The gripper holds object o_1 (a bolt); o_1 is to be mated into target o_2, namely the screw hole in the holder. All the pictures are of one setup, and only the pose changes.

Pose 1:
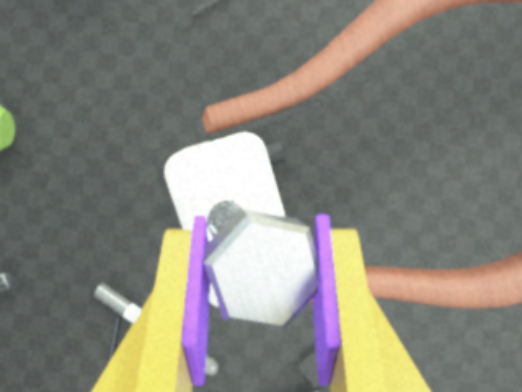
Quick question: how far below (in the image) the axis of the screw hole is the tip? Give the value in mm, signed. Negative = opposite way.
-2
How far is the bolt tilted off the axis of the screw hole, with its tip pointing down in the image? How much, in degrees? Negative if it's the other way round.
0
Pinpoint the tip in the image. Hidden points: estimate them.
[229, 221]
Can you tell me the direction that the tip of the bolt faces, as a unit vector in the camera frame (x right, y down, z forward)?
[-0.17, -0.27, 0.95]

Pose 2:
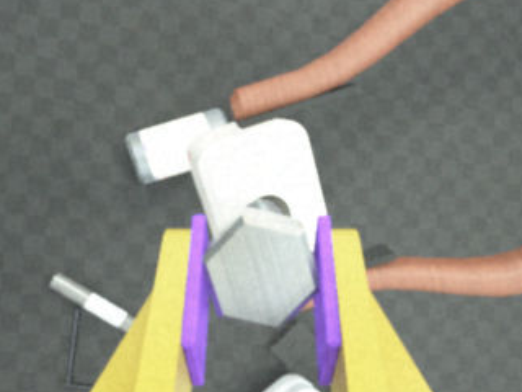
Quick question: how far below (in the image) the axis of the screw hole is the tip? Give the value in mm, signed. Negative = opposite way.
0
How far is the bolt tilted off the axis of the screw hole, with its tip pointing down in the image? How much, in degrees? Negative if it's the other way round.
+3
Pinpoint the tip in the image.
[261, 220]
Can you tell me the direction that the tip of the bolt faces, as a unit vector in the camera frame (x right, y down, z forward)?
[0.00, -0.27, 0.96]

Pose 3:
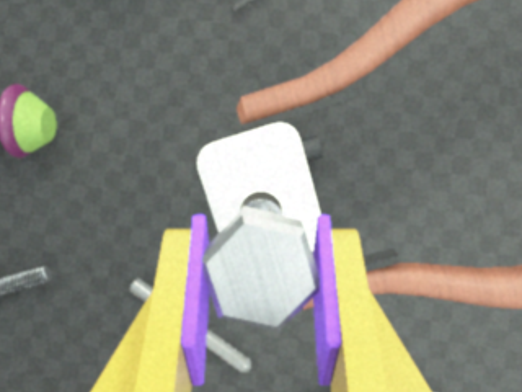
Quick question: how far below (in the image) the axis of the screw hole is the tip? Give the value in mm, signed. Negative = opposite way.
0
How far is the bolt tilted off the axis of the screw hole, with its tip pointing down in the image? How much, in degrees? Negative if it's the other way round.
0
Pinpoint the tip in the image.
[261, 220]
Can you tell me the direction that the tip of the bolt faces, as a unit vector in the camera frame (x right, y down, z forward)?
[0.00, -0.27, 0.96]

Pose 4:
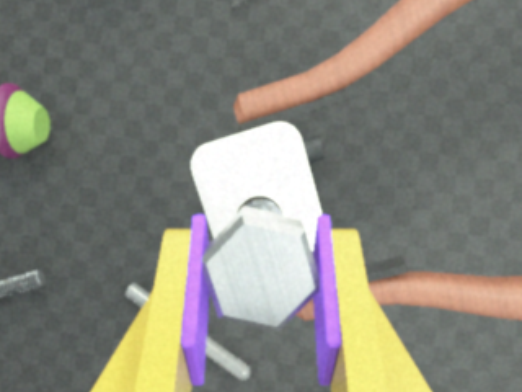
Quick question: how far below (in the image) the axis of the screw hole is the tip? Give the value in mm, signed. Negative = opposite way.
0
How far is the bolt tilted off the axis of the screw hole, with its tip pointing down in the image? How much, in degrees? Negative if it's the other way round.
0
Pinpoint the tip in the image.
[261, 220]
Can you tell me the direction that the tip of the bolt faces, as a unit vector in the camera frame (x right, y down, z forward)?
[0.00, -0.27, 0.96]

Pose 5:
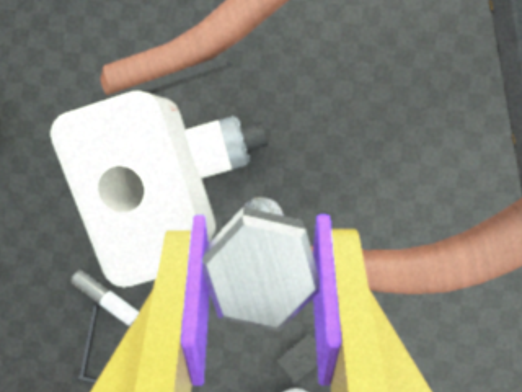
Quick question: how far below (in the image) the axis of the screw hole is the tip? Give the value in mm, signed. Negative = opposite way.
+6
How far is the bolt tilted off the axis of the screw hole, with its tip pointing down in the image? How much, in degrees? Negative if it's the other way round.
-1
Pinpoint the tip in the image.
[261, 219]
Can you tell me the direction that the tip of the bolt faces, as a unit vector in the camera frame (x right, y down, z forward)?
[0.00, -0.28, 0.96]

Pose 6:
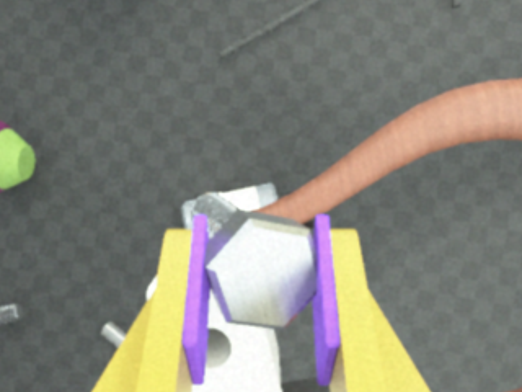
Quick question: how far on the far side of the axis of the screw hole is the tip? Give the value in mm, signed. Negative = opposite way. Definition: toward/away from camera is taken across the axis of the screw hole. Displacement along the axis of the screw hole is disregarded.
-31
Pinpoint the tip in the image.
[212, 214]
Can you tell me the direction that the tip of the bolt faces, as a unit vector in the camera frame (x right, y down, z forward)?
[-0.25, -0.31, 0.92]

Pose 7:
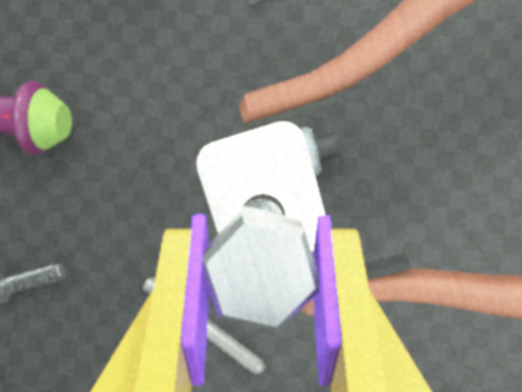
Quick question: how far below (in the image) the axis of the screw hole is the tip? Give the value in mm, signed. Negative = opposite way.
0
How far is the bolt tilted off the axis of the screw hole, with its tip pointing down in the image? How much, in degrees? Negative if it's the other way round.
0
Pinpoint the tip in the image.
[261, 220]
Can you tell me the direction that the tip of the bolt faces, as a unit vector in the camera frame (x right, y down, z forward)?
[0.00, -0.27, 0.96]

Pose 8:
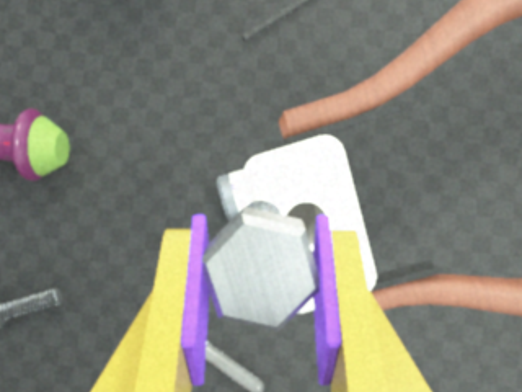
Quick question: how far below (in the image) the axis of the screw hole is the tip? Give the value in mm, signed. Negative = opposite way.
-2
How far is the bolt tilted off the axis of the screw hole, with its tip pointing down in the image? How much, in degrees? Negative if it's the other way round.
-3
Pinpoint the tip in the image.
[261, 220]
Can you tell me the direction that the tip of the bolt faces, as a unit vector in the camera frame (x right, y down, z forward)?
[0.00, -0.27, 0.96]
